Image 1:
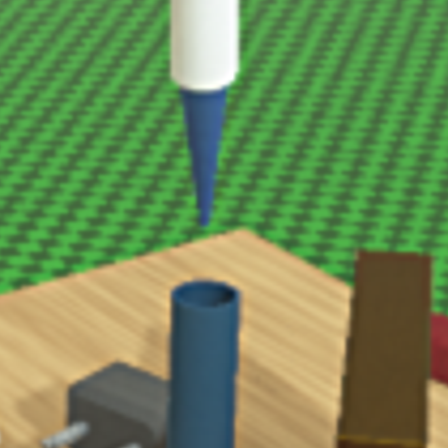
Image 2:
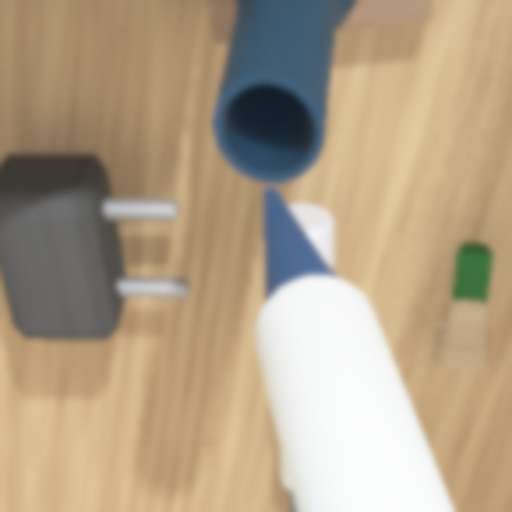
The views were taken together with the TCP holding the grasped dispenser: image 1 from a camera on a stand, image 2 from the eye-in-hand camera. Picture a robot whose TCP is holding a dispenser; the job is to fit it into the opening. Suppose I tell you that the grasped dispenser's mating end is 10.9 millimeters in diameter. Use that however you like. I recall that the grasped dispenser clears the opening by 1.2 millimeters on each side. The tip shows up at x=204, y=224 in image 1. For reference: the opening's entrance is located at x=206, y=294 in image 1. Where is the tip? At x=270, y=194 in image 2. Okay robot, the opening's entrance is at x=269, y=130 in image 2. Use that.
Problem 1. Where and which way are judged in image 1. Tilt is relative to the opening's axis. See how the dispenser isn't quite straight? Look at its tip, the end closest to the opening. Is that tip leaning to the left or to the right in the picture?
Right
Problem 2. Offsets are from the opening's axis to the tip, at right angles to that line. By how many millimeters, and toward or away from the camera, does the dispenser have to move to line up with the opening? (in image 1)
1.1 mm away from the camera.
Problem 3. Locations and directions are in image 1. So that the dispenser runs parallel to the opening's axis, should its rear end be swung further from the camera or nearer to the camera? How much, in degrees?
Further, 13.4 deg
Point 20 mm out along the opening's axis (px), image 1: x=209, y=213
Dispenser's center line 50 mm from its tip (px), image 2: x=330, y=378
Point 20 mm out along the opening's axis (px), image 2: x=257, y=201
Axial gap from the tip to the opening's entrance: 17.9 mm
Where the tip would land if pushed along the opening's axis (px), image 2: x=280, y=131
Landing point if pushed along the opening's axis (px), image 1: x=201, y=296
